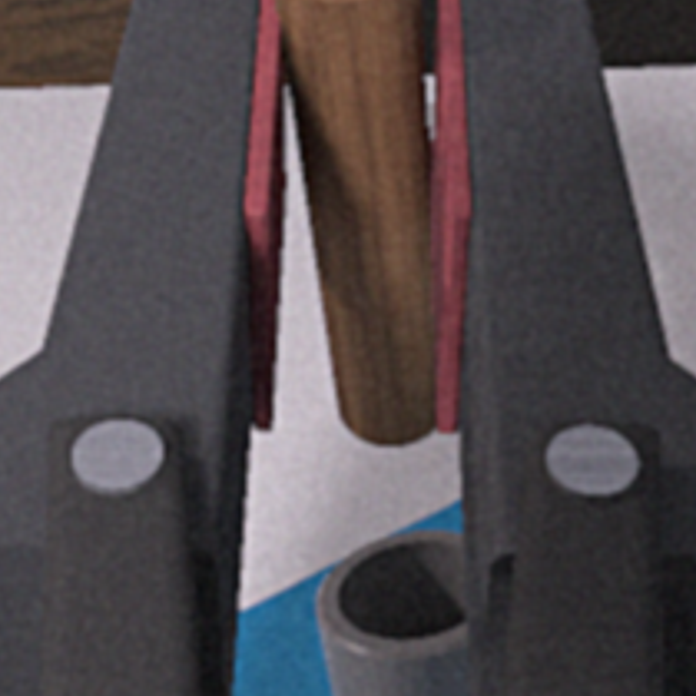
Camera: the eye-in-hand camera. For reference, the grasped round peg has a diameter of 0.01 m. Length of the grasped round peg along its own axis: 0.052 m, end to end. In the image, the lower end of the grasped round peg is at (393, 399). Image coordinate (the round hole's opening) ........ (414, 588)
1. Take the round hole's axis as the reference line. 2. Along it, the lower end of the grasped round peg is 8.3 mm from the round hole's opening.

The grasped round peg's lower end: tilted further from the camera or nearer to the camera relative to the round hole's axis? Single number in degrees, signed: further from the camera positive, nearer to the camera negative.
23
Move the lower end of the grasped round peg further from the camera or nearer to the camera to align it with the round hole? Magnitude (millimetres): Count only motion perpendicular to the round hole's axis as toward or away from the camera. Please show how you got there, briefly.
Lower end at (393, 399), round hole at (414, 588)
Gap along the axis ≈ 8.3 mm
Pushed straight in, it lands at (406, 477)
Its miss has a component of 110.9 px further from the camera
Scale that way ≈ 7.03 px/mm
Offset = 110.9 / 7.03 = 15.8 mm
Final answer: 15.8 mm nearer
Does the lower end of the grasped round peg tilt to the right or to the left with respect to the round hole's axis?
left
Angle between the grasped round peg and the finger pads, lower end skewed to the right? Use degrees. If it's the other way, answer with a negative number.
5
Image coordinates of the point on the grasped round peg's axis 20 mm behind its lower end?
(376, 255)
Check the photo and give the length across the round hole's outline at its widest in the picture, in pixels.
156
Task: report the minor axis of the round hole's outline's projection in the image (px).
98
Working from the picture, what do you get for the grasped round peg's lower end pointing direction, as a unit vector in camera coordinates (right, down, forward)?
[0.08, 0.66, 0.75]
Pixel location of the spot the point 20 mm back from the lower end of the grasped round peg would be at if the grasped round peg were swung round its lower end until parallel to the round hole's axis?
(359, 197)
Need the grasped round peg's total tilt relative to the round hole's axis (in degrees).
23
